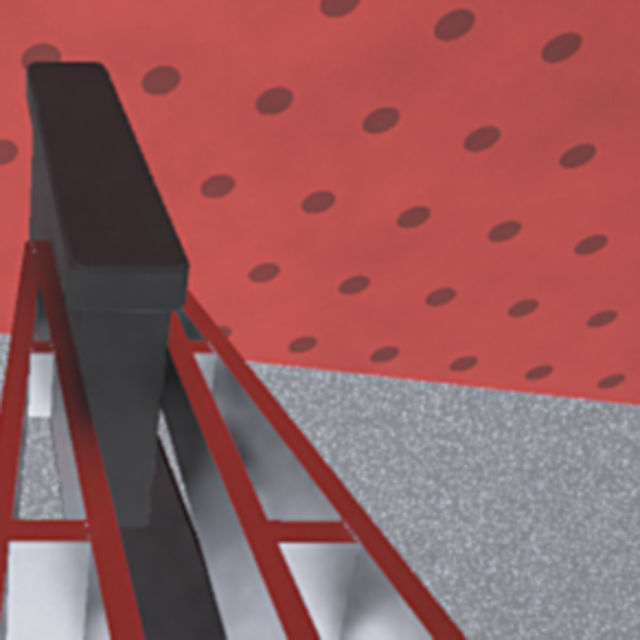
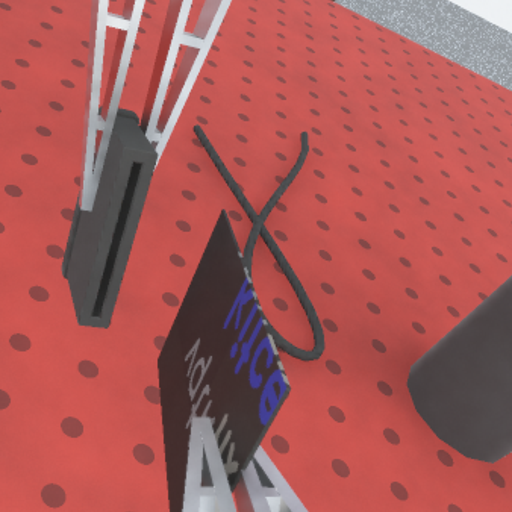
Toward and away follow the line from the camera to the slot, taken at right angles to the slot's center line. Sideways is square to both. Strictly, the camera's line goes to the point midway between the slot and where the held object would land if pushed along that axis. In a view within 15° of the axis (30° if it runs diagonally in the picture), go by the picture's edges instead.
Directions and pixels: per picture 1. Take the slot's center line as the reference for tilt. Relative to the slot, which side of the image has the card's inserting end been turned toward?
Right
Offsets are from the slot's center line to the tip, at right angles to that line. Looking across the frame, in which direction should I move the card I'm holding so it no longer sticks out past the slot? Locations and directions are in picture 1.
To the left.
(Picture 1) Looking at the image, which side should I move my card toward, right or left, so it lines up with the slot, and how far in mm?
Left, 18 mm
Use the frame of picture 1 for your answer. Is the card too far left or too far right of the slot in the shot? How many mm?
Right, 18 mm
